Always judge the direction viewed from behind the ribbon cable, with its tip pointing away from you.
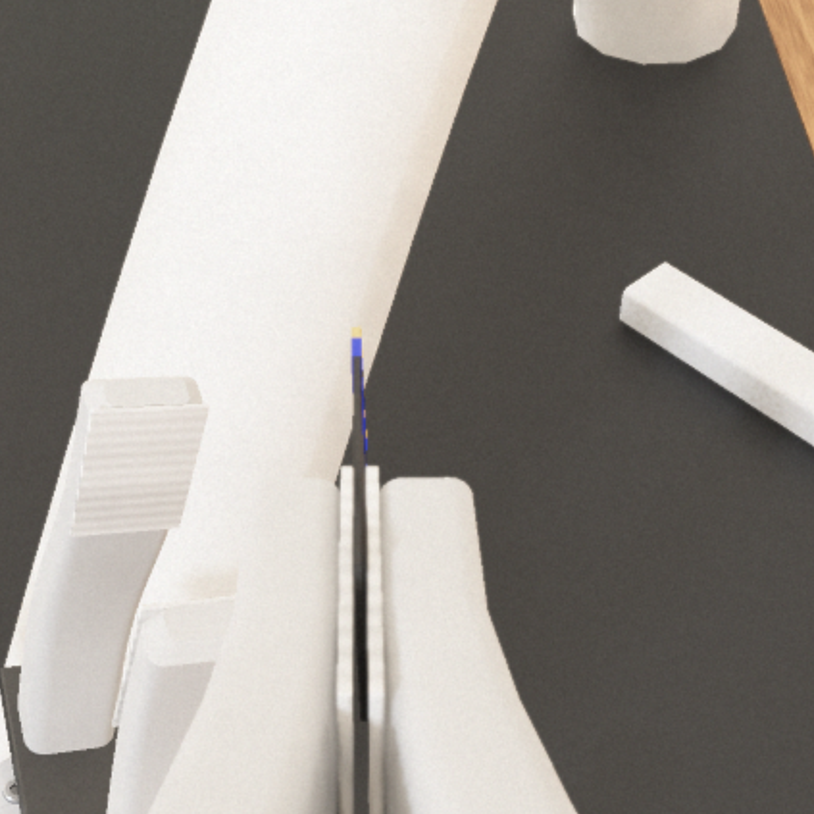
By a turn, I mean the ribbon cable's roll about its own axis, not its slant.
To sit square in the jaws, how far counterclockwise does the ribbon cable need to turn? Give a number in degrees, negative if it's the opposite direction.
-2.3
